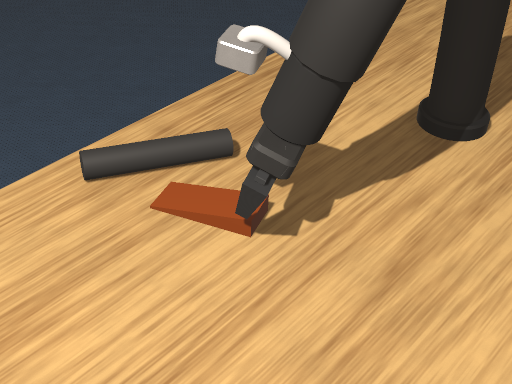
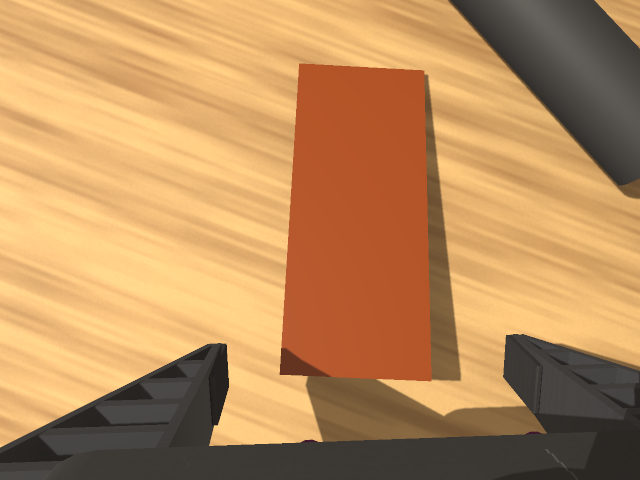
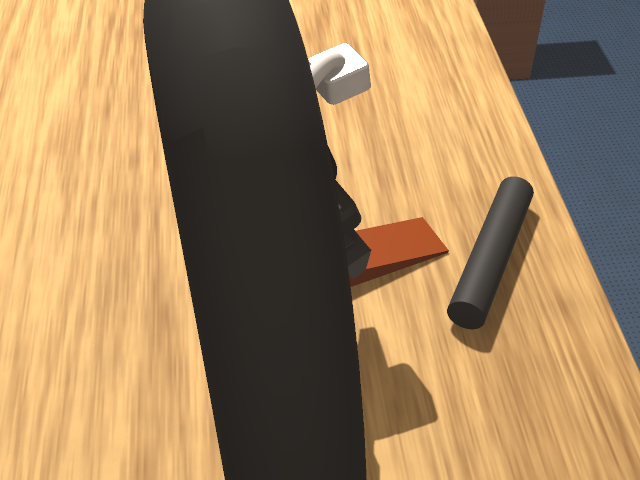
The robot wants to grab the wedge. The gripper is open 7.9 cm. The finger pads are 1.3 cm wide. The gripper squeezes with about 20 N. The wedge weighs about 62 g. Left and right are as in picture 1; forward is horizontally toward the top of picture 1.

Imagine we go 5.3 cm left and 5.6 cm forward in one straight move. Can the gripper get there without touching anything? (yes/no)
yes
